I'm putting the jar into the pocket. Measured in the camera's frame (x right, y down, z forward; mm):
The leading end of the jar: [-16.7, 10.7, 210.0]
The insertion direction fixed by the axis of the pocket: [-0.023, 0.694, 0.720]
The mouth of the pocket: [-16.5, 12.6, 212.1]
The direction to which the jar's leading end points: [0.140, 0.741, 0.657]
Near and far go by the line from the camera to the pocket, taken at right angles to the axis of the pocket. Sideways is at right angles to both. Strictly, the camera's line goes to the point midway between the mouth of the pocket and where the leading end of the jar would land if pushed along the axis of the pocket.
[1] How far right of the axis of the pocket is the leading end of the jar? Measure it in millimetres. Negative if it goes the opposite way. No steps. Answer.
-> 0
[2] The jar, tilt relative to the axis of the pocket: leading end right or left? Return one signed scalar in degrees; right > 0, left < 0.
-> 9
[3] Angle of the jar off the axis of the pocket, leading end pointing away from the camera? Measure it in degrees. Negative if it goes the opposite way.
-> -5
